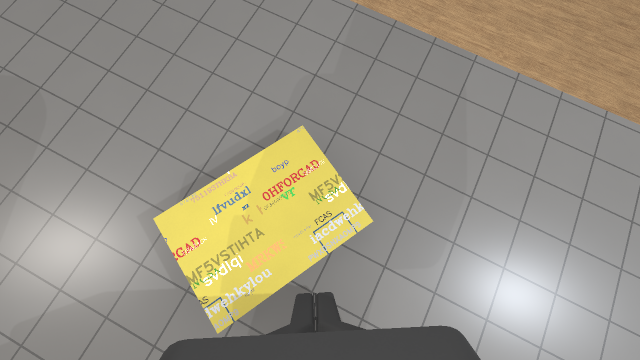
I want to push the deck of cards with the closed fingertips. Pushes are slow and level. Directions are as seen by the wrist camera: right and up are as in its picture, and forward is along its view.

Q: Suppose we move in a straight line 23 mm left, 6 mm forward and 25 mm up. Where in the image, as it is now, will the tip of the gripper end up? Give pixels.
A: [274, 260]

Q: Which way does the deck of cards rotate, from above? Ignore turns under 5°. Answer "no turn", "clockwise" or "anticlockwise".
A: clockwise

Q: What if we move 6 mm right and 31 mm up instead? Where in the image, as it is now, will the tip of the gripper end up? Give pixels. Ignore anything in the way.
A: [326, 250]

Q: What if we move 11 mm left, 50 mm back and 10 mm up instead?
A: [283, 343]
